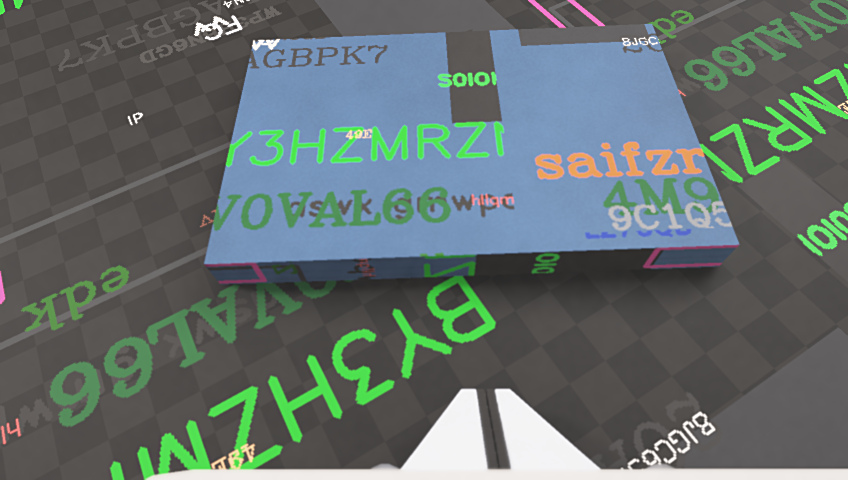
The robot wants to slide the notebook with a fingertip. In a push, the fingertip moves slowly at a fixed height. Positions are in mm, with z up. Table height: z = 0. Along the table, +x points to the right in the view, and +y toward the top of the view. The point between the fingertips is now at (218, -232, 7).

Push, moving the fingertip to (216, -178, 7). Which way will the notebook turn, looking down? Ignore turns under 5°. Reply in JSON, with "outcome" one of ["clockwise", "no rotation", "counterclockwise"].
{"outcome": "no rotation"}
